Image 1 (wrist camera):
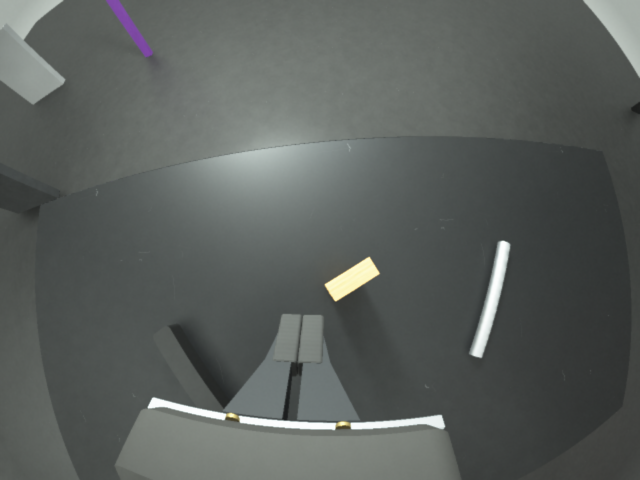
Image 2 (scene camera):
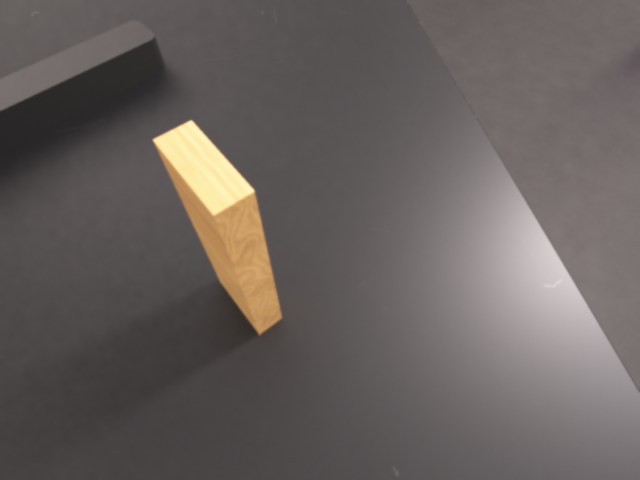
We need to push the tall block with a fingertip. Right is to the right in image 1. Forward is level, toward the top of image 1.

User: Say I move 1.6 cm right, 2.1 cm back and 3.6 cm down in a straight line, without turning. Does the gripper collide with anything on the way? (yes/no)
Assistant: no
